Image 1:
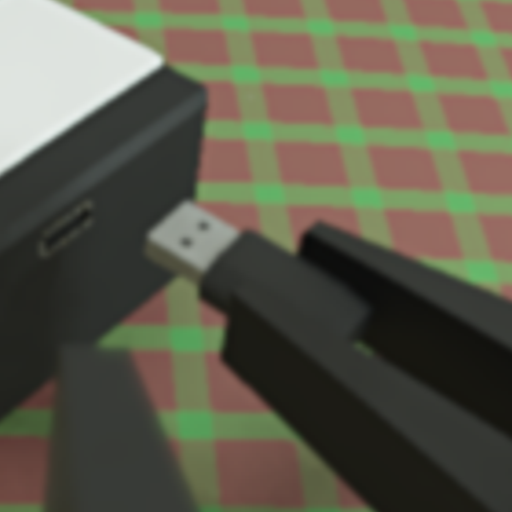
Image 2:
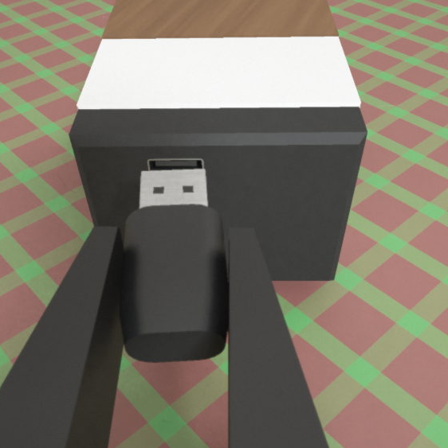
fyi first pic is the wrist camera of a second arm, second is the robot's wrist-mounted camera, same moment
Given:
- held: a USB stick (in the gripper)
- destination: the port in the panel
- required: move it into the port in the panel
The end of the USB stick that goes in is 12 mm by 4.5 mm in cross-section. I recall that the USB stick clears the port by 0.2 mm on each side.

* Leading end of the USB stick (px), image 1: (165, 227)
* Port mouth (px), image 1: (66, 228)
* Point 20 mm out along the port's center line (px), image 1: (153, 282)
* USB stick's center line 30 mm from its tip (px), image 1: (314, 318)
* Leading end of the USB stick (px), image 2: (174, 178)
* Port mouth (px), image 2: (176, 168)
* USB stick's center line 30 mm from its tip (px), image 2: (175, 307)
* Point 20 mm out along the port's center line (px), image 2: (169, 225)
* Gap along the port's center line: 19.9 mm
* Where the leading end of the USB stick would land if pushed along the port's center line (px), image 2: (180, 122)
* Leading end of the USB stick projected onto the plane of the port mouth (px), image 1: (76, 173)
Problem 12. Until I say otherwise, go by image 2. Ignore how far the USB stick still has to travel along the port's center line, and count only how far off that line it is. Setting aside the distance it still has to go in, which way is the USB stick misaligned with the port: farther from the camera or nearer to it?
Nearer
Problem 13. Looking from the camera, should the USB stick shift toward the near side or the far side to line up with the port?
Far side
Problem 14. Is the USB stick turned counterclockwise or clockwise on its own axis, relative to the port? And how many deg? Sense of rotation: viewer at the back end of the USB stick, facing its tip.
Clockwise, 1°
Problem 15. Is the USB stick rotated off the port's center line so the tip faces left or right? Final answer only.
Left
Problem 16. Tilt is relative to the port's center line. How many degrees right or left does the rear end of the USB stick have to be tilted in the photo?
5° left.
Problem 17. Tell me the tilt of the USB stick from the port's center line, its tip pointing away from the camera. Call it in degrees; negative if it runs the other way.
-3
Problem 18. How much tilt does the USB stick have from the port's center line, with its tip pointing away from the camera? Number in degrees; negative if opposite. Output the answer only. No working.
-3
